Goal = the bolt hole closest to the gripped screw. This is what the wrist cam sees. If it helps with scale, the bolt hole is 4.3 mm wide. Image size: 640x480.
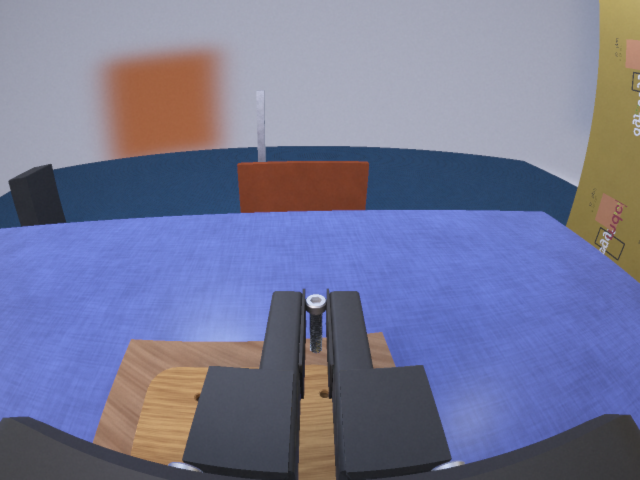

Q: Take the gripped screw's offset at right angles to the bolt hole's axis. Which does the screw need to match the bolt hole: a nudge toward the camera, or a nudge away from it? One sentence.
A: It needs a nudge away from the camera.
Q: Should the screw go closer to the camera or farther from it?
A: Farther
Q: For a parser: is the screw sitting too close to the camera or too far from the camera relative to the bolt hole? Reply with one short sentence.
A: It is too close to the camera.
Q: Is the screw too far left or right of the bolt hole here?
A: left
